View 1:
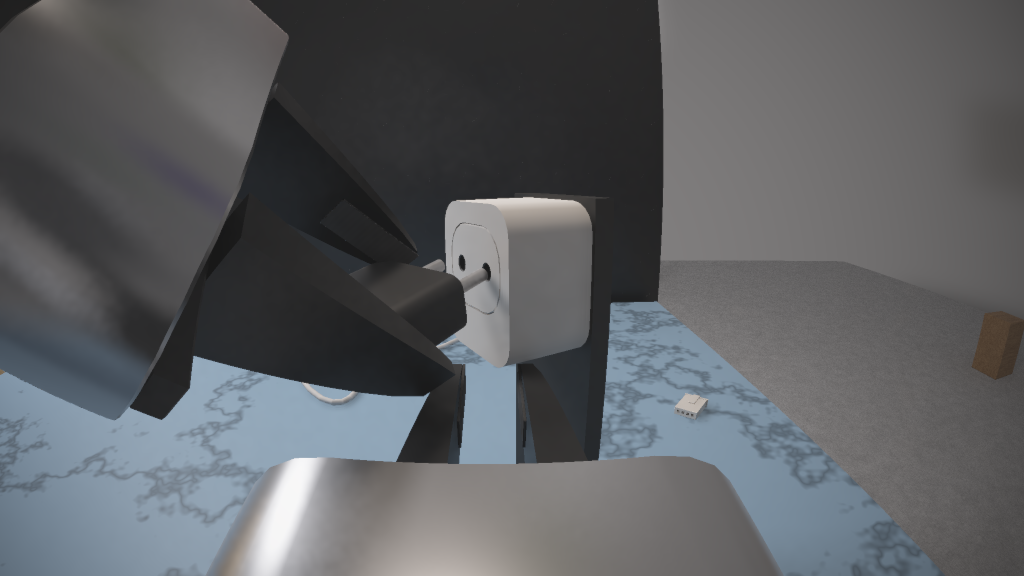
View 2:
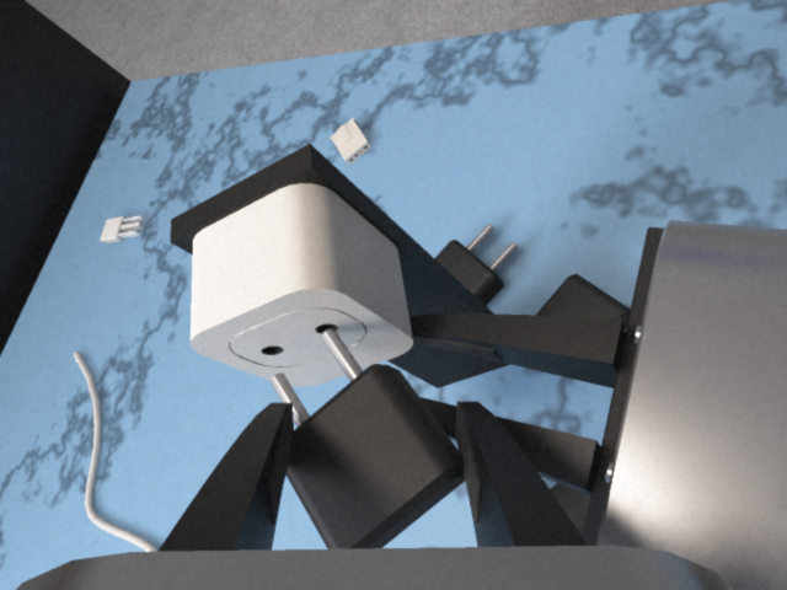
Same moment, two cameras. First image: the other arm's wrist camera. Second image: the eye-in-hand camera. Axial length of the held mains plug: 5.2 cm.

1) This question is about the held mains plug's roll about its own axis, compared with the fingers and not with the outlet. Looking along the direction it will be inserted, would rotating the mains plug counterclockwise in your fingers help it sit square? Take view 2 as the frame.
No
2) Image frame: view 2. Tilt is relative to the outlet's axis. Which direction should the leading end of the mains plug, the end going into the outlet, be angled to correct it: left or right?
right
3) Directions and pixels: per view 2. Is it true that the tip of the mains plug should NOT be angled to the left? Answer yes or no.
yes
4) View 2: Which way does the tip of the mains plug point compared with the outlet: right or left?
Left
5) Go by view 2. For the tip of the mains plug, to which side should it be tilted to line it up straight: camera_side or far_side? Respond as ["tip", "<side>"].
["tip", "camera_side"]
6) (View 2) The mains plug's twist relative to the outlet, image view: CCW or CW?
CW
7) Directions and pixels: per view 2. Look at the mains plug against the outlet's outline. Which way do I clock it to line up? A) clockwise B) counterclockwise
B
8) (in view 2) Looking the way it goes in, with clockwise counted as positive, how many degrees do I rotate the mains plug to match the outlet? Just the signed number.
-5.4
